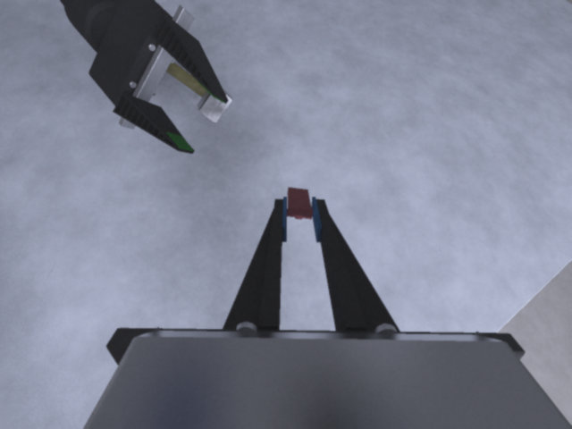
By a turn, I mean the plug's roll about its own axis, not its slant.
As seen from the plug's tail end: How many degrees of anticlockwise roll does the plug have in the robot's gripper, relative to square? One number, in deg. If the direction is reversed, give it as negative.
-7.8
